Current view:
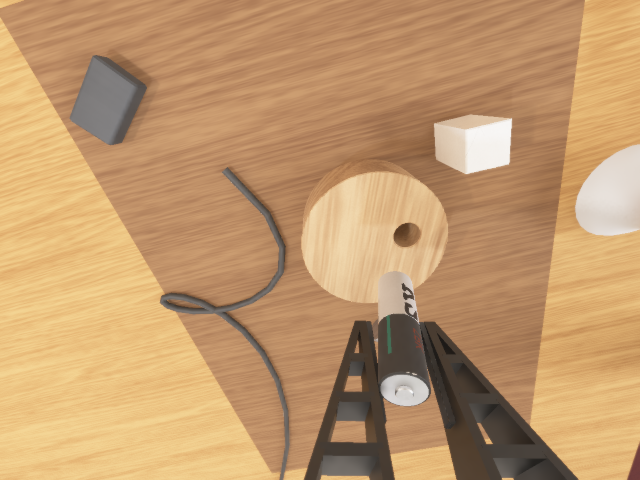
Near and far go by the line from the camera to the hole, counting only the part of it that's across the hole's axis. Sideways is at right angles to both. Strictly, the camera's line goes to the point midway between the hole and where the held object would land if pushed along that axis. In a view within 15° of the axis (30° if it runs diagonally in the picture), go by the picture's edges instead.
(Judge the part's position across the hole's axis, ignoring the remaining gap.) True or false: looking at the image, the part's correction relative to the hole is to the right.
True

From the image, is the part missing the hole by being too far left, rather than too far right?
Yes

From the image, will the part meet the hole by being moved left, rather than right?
No

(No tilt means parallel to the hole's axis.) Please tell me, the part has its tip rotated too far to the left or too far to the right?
Too far to the right.

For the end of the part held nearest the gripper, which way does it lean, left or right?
left
